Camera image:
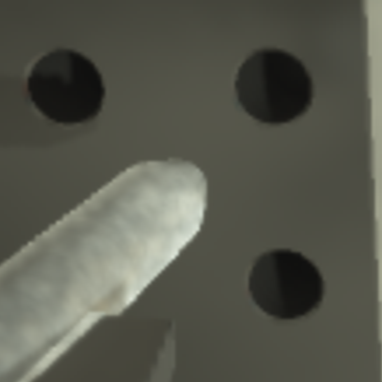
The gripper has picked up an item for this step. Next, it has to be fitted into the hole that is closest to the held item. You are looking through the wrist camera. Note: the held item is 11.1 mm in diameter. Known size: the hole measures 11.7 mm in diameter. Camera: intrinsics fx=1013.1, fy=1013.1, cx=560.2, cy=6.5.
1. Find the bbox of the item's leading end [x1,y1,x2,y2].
[151, 159, 207, 212]
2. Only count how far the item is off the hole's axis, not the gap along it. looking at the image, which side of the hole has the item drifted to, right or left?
left
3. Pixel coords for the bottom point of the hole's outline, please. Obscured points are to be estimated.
[273, 125]
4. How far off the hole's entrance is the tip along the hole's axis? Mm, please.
30.6 mm
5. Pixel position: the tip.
[179, 186]
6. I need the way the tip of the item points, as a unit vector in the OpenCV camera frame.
[0.03, -0.18, 0.98]
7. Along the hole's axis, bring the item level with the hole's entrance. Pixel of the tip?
[259, 116]
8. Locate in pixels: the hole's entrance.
[271, 88]
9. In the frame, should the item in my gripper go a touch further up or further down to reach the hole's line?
up
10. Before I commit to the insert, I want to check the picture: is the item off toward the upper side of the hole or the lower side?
It's off toward the lower side in the picture.
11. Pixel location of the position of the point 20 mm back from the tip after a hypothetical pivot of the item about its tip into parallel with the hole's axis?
[102, 253]
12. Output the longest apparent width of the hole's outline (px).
77
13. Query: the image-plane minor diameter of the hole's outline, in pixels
72
